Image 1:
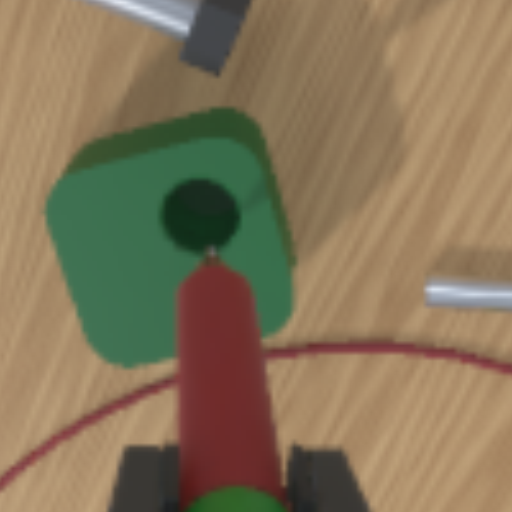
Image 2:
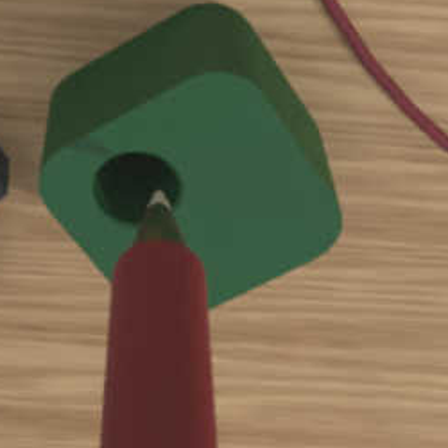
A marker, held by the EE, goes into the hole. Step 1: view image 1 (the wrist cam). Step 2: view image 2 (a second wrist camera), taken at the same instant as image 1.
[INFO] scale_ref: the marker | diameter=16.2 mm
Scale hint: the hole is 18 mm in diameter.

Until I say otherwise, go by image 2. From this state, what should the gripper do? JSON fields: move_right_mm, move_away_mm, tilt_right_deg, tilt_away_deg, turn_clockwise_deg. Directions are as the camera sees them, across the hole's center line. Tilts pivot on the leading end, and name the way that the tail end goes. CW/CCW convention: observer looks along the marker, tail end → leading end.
{"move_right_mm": -4.7, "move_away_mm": 4.3, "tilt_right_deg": 1, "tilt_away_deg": 6, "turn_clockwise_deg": 0}
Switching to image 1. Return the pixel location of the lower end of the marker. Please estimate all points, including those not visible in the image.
(210, 251)
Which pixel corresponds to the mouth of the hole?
(200, 217)
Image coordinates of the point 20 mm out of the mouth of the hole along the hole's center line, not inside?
(193, 246)
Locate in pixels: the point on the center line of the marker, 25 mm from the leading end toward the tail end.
(214, 294)
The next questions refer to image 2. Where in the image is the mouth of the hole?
(135, 190)
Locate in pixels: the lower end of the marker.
(159, 194)
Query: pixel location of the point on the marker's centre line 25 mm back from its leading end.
(158, 265)
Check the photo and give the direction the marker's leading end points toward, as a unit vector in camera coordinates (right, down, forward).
[0.01, -0.42, 0.91]
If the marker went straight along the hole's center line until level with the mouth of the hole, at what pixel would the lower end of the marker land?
(158, 173)
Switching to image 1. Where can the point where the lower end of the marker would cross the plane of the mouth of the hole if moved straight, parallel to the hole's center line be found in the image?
(212, 240)
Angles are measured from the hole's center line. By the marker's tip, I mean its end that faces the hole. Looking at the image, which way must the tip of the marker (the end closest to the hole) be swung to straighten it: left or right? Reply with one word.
right
